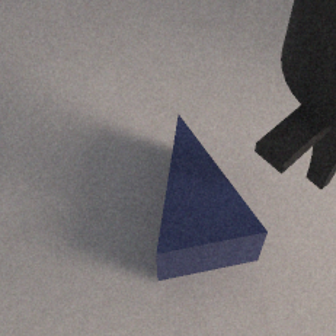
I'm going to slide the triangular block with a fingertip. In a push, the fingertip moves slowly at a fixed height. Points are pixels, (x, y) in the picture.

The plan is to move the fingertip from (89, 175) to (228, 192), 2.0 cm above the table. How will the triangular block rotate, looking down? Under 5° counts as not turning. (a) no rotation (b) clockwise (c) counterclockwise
b

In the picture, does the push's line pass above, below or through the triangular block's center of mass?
Above it

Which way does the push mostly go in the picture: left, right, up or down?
right
